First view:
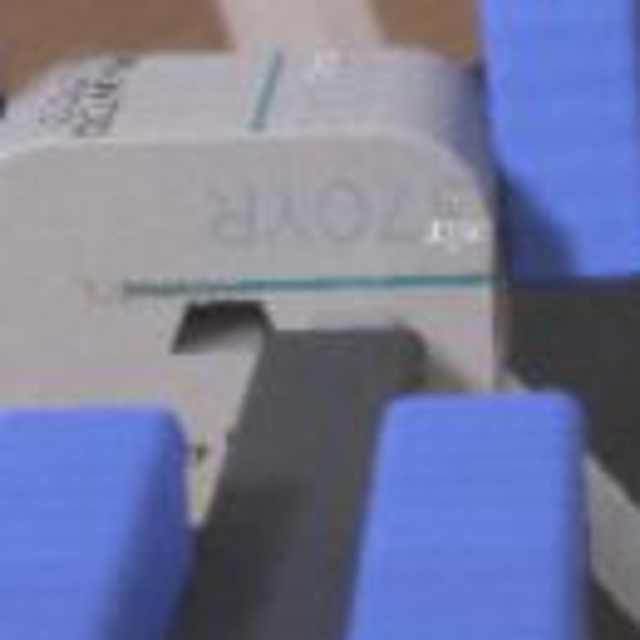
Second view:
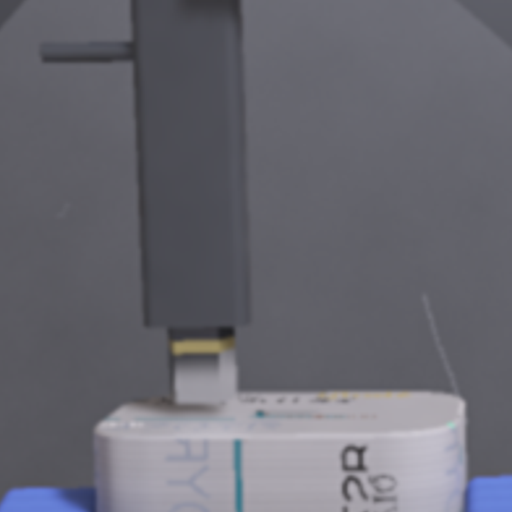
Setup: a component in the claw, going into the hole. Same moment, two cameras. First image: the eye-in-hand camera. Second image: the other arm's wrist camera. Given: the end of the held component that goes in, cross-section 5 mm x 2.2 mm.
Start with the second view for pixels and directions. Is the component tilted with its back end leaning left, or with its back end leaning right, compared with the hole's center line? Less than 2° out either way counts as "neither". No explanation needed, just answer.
neither
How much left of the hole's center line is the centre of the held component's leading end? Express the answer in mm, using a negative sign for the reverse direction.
6.1
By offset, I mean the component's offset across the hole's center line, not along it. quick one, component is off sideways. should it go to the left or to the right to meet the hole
to the right
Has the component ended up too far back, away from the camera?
Yes
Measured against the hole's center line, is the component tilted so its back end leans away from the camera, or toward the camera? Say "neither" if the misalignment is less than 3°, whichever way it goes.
neither
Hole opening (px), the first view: (225, 326)
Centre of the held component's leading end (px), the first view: (351, 331)
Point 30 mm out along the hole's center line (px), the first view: (159, 554)
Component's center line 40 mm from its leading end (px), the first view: (281, 616)
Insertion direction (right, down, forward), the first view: [0.01, -0.25, 0.97]
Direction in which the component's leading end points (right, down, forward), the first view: [0.02, -0.21, 0.98]
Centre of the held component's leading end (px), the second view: (201, 400)
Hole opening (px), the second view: (284, 413)
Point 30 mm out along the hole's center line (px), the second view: (272, 3)
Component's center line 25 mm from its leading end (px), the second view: (188, 61)
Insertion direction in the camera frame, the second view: [0.02, 0.99, 0.11]
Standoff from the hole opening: 1.0 mm
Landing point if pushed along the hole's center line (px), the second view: (201, 413)
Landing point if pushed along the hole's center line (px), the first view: (352, 324)
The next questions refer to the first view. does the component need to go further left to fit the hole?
yes
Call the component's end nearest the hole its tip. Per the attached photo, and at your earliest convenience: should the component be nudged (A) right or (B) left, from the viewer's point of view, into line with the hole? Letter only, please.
B
